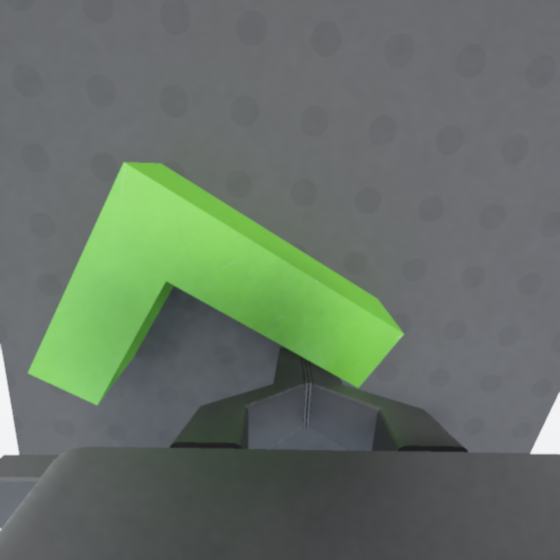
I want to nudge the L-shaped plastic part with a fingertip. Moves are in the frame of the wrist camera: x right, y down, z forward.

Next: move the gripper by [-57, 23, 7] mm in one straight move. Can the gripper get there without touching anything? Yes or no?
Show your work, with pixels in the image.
Path of the gripper's tip: [302, 368] to [141, 425]
Height above the table: 7 mm to 7 mm
Nothing is in the way.
Answer: Yes
